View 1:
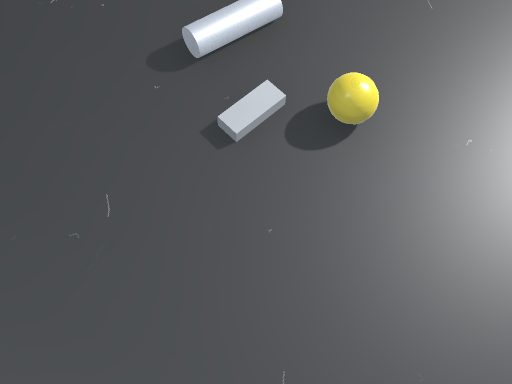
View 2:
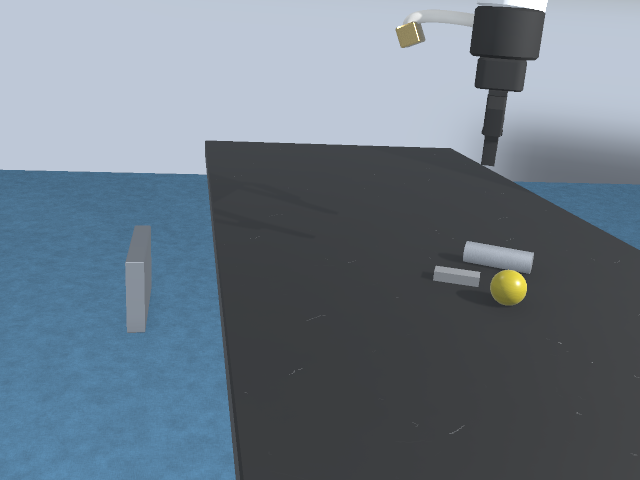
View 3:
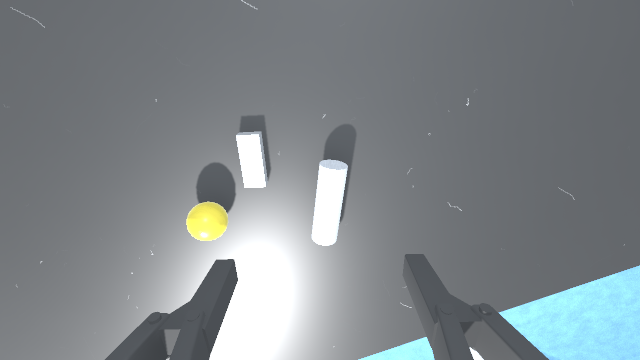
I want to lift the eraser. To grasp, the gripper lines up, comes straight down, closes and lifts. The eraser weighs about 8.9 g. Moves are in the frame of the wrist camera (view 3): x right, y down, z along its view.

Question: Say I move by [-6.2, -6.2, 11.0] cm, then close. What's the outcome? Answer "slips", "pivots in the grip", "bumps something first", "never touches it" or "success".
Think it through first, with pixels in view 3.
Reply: Open fingertips: [204, 163] and [299, 160]
Their height above the table: 0.7 cm
Way in: clear.
The fingers overlap it by 0.4 cm from their tips.
Width at the pads: 1.9 cm
Once gripped, the pads press on it head-on.
Weight: about 8.9 g
Center of mass: [252, 160], 0.1 cm horizontally from the middle of where it's gripped
The pads can hold that.
Answer: success

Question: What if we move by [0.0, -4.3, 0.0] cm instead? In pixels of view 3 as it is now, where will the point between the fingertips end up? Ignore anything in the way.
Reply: [320, 185]

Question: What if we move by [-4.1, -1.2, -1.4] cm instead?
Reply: [233, 251]
